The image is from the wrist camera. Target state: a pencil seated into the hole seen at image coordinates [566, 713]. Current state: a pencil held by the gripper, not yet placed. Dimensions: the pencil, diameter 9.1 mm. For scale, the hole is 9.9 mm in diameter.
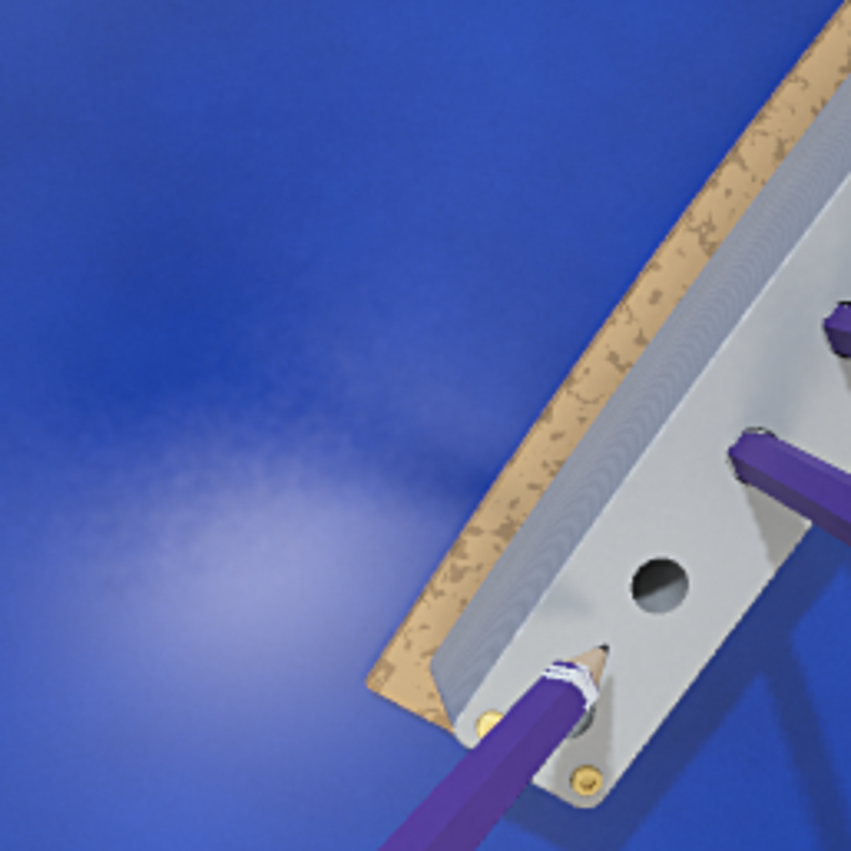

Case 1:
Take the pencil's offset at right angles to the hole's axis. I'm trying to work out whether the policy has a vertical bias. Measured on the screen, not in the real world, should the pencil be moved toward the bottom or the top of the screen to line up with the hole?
Bottom

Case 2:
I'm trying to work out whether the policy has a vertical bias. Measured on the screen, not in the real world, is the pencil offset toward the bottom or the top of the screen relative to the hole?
Top

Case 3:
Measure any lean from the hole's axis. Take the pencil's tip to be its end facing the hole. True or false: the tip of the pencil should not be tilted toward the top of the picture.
True

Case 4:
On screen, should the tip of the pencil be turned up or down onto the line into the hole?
down

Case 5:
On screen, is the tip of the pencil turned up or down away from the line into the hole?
up

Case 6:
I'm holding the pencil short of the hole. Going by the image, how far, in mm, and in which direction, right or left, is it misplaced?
3 mm, right

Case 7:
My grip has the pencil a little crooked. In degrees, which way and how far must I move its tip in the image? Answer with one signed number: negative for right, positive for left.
31.8°

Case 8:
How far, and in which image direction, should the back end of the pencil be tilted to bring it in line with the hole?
31.8° to the right

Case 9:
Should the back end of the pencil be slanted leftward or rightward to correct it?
It should be slanted rightward.
